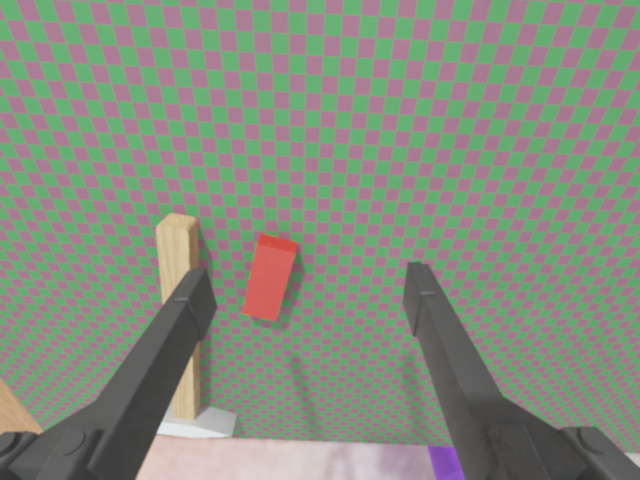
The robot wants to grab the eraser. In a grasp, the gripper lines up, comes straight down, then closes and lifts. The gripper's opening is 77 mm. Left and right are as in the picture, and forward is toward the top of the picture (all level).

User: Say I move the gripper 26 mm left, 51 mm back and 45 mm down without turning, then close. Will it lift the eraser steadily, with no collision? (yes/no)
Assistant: no

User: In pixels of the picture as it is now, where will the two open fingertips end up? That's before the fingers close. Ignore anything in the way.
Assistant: [209, 304] and [333, 301]

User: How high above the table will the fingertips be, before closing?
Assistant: 27 mm
